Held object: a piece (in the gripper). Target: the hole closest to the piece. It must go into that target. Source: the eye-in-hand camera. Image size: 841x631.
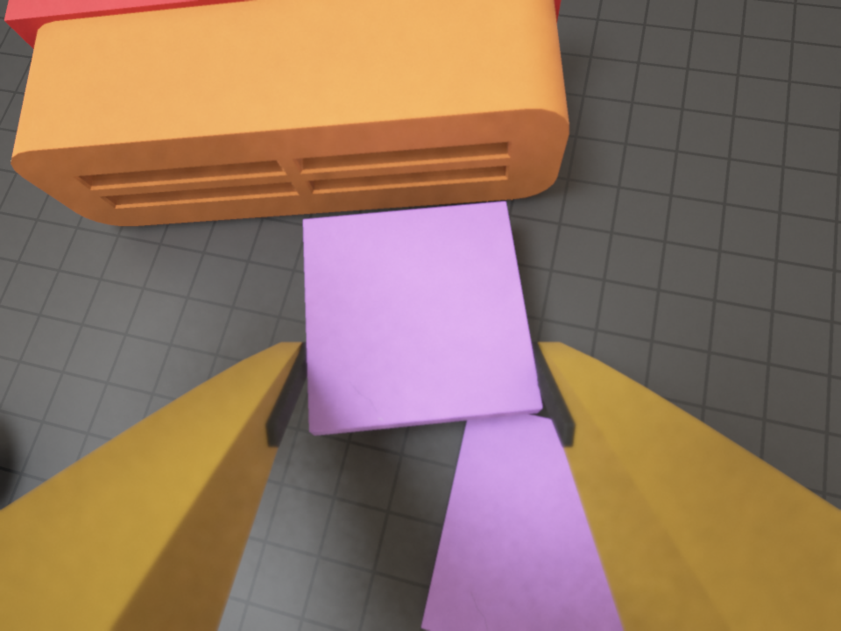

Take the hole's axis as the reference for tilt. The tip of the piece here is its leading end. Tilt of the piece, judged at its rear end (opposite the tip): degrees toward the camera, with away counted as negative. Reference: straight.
4°

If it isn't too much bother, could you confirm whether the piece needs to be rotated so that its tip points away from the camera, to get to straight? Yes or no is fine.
No

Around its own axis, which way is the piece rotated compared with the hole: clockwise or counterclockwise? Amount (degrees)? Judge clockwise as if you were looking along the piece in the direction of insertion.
5° clockwise

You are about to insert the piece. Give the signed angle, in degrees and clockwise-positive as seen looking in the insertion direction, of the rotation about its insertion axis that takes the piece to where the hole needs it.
-5°

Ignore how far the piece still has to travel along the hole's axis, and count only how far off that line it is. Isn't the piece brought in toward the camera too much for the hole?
Yes

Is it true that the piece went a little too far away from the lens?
No

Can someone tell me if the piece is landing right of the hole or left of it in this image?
It's landing left of it.

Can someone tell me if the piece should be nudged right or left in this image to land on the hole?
It should be nudged right.

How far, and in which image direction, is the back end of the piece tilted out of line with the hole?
4° to the right

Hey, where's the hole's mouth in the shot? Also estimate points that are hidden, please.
[407, 180]

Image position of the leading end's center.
[405, 215]

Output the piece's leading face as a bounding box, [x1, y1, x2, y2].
[303, 200, 505, 229]

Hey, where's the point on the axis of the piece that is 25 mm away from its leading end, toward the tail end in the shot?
[414, 300]

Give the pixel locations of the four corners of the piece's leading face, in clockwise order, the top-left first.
[303, 219], [505, 200], [502, 211], [307, 229]

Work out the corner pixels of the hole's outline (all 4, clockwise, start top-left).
[307, 182], [506, 166], [505, 178], [313, 192]

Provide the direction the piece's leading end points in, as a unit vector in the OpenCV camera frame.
[-0.10, -0.93, 0.35]

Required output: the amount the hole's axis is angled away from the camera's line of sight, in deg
60

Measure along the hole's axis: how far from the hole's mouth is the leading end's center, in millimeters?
11.3 mm

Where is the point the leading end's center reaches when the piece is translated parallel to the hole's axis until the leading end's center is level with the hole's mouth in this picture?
[404, 178]

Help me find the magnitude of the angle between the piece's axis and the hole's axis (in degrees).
6
